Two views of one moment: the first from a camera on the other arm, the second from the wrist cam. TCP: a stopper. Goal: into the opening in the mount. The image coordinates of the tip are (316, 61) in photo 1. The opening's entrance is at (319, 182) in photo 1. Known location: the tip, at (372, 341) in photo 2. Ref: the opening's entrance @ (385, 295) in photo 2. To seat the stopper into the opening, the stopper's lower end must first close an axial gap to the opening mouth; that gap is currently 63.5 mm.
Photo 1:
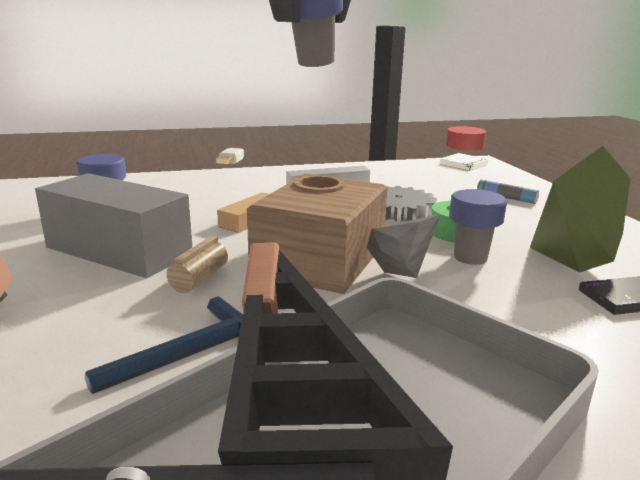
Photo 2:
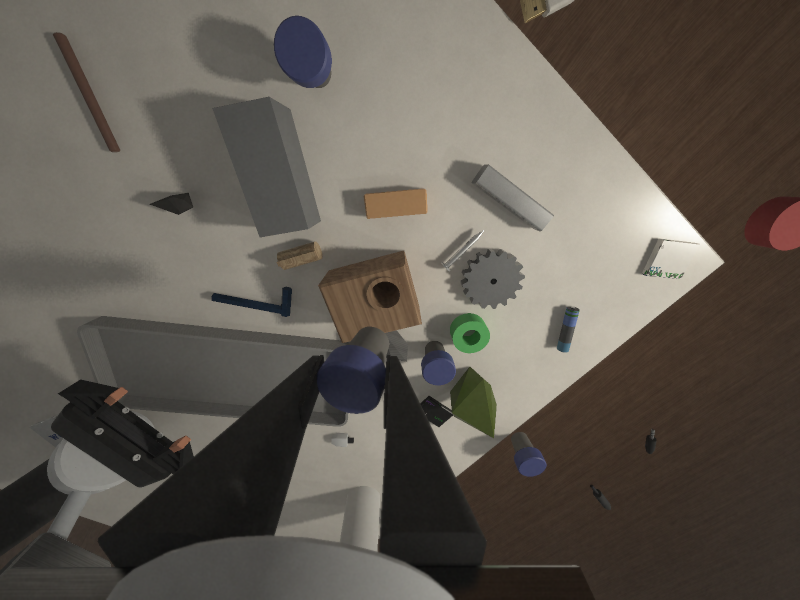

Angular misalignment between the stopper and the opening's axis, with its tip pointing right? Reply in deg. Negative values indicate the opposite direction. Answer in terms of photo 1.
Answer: 5
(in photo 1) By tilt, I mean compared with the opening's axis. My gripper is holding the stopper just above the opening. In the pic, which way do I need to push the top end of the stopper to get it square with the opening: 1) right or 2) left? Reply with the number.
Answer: 1
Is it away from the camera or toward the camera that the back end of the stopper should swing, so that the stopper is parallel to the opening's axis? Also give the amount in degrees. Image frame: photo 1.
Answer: away, 12°
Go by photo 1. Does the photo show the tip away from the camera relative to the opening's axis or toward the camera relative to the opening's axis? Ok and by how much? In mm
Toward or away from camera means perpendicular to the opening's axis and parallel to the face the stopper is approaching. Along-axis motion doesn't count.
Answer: toward, 3.0 mm
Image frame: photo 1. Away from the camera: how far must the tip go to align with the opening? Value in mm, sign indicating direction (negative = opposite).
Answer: 3.0
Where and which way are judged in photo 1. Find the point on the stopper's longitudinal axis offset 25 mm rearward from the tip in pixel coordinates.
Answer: (312, 8)
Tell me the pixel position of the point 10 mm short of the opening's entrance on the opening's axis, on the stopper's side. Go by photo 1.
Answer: (319, 164)
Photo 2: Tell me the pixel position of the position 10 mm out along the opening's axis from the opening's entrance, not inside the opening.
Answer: (384, 300)
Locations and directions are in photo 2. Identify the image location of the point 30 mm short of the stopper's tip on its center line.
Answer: (352, 380)
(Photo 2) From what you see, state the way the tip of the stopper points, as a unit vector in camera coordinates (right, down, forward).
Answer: [0.22, -0.44, 0.87]
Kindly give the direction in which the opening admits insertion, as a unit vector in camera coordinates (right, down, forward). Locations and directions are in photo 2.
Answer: [-0.01, -0.40, 0.92]
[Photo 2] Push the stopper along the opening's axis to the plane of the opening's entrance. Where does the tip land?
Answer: (379, 294)
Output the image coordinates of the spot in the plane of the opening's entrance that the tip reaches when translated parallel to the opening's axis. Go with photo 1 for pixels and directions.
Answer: (314, 183)
